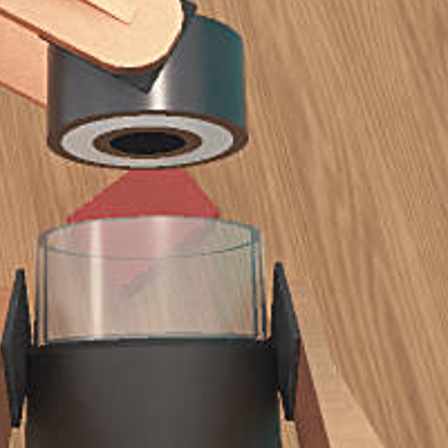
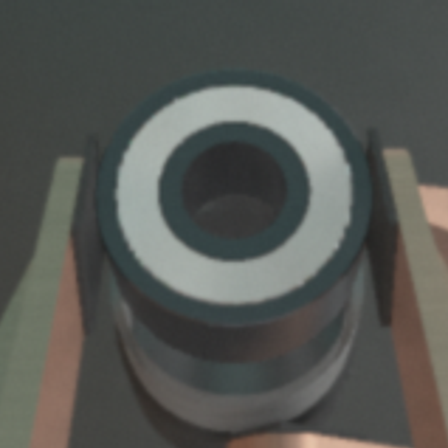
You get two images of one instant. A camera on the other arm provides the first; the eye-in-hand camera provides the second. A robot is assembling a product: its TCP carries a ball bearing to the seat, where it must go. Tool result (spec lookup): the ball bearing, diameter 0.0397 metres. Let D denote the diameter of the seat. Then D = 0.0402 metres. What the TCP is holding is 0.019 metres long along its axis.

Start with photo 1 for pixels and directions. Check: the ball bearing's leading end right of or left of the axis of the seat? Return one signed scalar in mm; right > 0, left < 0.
0.1
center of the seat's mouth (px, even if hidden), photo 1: [149, 240]
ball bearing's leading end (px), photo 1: [147, 143]
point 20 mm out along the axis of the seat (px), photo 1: [147, 140]
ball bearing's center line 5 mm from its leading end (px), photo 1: [147, 119]
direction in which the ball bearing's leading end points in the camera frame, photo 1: [0.02, 0.98, -0.20]
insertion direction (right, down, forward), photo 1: [0.02, 0.98, -0.20]
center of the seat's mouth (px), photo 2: [237, 278]
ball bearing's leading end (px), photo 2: [235, 238]
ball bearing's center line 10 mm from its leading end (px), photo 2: [234, 213]
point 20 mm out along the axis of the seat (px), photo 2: [236, 237]
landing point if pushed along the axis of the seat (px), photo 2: [236, 278]
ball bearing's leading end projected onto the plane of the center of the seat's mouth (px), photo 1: [149, 240]
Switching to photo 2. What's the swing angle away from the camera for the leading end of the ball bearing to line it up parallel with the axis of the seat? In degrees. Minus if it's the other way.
0.2
